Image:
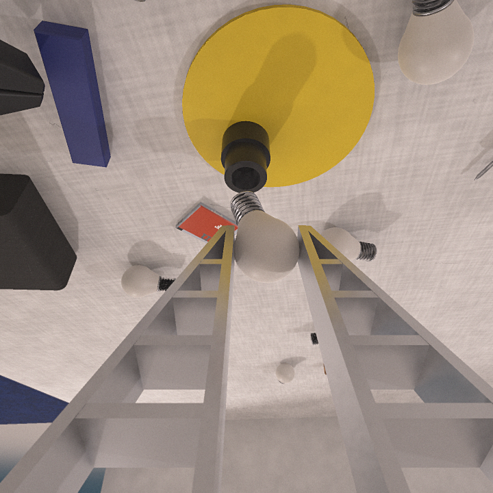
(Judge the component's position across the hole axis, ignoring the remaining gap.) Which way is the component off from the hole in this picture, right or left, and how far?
Left, 1.0 mm

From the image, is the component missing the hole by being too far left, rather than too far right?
Yes

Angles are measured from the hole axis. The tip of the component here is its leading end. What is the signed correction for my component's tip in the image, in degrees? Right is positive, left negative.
18.8°
